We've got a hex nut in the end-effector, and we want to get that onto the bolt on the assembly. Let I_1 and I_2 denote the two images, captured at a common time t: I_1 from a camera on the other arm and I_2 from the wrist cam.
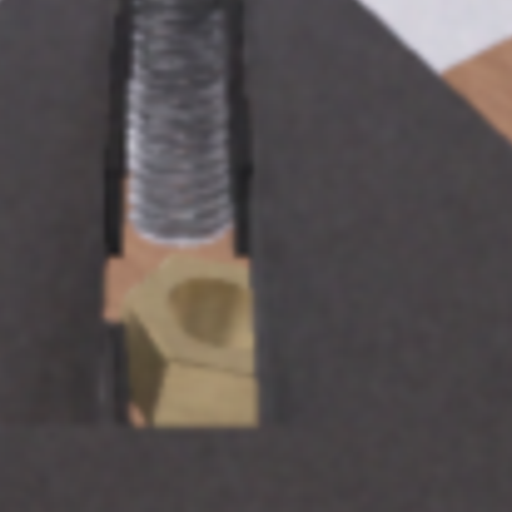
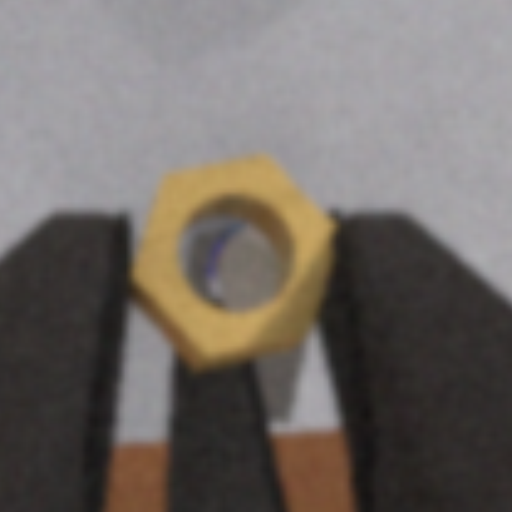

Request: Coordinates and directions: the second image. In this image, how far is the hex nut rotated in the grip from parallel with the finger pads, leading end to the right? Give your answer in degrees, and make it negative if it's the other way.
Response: -8
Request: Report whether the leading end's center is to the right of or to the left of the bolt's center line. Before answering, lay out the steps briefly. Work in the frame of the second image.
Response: Leading end at (223, 272), bolt at (264, 273)
Gap along the axis ≈ 9.7 mm
Pushed straight on, it lands at (226, 272)
Its miss has a component of 37.8 px to the left
Scale that way ≈ 10.34 px/mm
Offset = 37.8 / 10.34 = 3.7 mm
Answer: left
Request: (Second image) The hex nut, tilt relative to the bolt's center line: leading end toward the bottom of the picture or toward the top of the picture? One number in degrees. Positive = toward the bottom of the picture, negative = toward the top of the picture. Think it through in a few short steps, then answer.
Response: Leading end at (223, 272)
10 mm back along its center line: (239, 248)
If it were straight, that would be at (219, 272)
The difference has a component of 23.5 px toward the top of the picture
At about 12.0 px/mm, that's 23.5 / 12.0 = 2.0 mm
Its rear end leans asin(2.0 / 10) = 12° that way, so its leading end points toward the bottom of the picture
Answer: 12
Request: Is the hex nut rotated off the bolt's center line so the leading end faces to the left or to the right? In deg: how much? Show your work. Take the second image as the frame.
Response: Leading end at (223, 272)
10 mm back along its center line: (239, 248)
If it were straight, that would be at (219, 272)
The difference has a component of 20.2 px to the right
At about 11.79 px/mm, that's 20.2 / 11.79 = 1.7 mm
Its rear end leans asin(1.7 / 10) = 10° that way, so its leading end points to the left
Answer: left, 10°
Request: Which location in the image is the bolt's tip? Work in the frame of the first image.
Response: (182, 223)
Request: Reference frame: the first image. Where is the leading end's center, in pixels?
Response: (219, 312)
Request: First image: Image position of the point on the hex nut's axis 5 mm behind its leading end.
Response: (207, 353)
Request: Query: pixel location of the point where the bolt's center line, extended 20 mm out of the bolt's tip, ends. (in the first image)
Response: (182, 412)
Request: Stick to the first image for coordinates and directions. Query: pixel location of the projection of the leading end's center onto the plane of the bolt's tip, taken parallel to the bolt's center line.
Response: (219, 219)
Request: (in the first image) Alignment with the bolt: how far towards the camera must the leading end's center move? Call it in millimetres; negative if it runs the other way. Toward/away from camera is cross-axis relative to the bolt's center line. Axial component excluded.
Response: 0.9
